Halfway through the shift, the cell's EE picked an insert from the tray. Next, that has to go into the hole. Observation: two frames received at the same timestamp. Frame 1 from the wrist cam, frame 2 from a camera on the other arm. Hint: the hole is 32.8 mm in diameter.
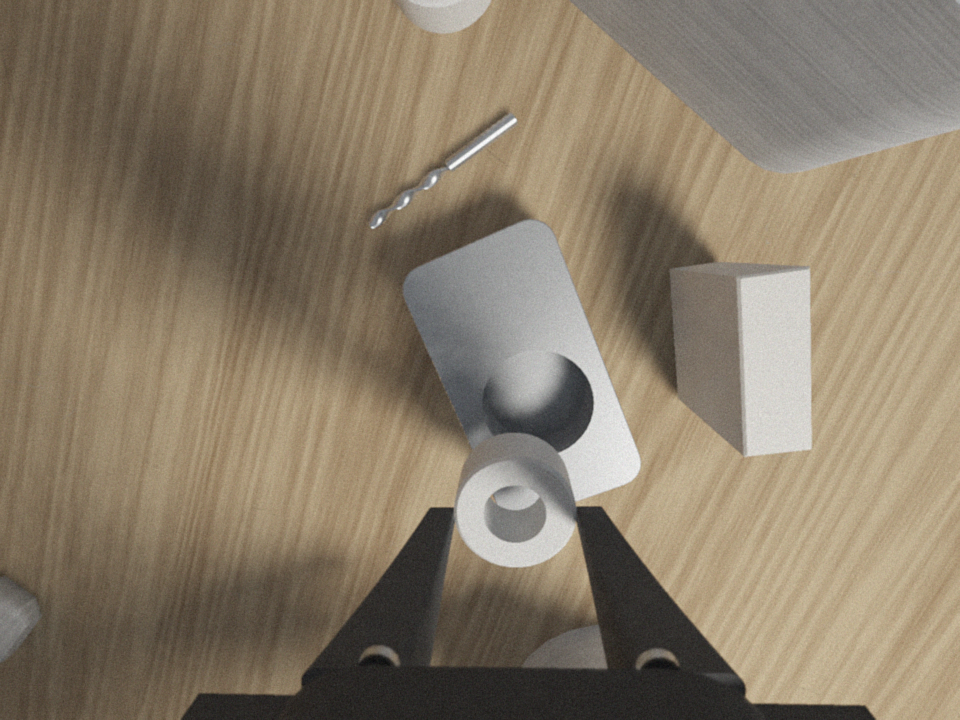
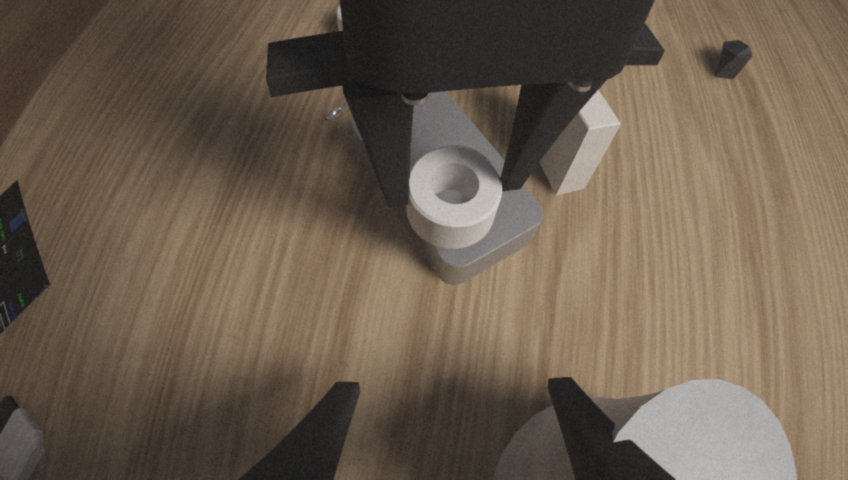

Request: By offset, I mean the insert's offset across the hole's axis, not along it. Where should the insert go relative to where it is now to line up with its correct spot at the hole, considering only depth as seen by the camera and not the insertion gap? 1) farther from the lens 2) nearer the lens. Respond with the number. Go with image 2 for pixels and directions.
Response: 1
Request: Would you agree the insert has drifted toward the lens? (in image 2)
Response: Yes
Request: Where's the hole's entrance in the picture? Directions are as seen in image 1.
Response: [537, 404]
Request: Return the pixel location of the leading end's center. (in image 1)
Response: [514, 484]
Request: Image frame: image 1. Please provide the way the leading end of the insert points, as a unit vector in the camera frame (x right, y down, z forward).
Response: [0.06, -0.21, 0.98]
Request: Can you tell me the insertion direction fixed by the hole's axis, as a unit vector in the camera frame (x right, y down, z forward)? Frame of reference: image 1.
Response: [0.06, -0.21, 0.98]
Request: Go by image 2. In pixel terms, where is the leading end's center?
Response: [450, 208]
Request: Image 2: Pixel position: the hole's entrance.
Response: [456, 177]
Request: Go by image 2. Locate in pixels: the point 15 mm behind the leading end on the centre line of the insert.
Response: [454, 185]
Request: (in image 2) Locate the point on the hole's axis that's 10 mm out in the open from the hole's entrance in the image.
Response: [458, 162]
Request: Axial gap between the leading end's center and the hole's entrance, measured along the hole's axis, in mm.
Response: 11.0 mm
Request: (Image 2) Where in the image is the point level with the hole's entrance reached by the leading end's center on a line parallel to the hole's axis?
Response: [448, 223]
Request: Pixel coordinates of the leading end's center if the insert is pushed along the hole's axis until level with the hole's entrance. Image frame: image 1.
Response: [514, 467]
